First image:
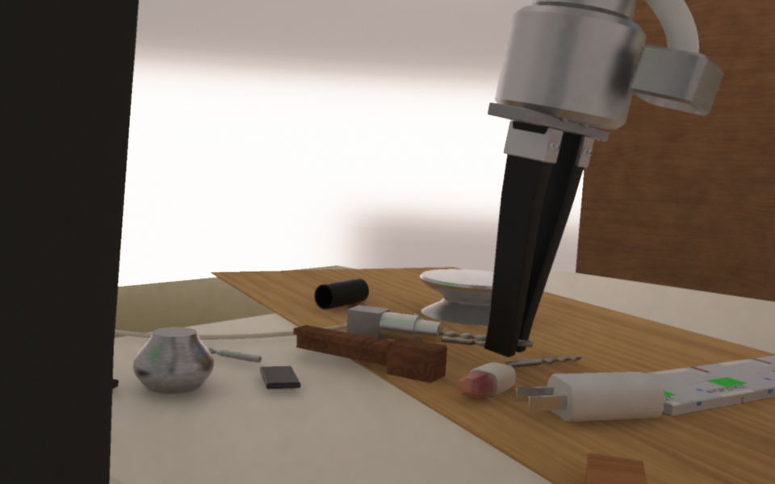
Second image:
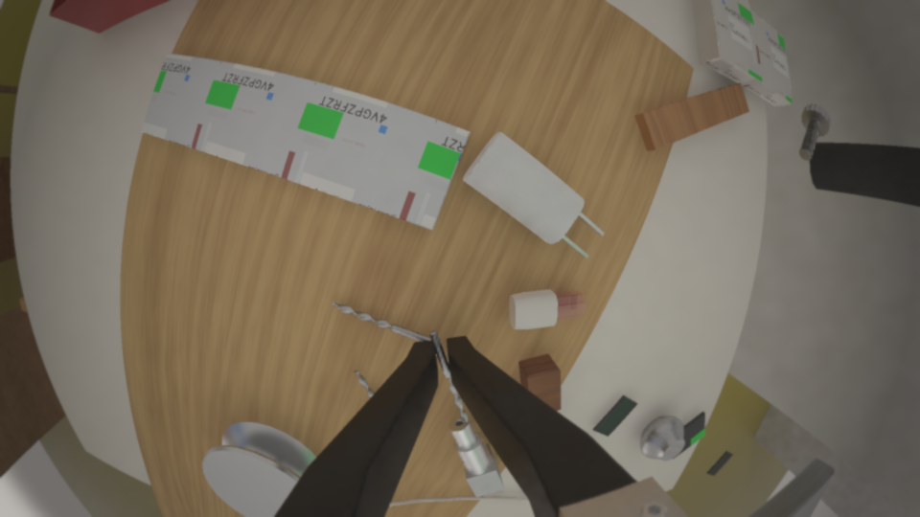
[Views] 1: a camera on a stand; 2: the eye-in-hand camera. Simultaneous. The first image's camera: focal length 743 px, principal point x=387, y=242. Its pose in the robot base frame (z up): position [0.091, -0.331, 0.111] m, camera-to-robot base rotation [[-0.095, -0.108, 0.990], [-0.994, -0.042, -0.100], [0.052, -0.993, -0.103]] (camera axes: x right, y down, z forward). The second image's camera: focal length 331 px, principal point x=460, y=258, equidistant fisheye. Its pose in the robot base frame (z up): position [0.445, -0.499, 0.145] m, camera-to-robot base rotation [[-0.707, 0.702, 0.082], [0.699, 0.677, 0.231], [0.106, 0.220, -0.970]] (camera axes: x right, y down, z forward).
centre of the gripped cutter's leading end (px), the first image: x=440, y=332
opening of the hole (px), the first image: x=440, y=332
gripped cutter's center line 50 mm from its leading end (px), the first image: x=525, y=343
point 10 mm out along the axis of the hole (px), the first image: x=456, y=334
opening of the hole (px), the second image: x=459, y=422
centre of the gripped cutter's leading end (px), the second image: x=465, y=420
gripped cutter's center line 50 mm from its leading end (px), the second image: x=435, y=339
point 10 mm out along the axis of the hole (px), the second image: x=452, y=409
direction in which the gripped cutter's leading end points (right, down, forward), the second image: [0.27, 0.93, 0.26]
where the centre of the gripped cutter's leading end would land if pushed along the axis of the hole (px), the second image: x=466, y=421
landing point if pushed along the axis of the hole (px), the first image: x=438, y=332
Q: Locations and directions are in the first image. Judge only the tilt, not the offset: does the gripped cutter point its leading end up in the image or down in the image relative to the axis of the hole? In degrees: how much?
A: down, 1°
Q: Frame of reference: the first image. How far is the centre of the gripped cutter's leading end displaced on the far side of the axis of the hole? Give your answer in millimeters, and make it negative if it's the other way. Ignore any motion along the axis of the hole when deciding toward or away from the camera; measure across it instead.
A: -4
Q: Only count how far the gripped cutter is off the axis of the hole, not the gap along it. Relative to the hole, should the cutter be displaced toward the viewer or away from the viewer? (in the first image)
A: Away from the viewer
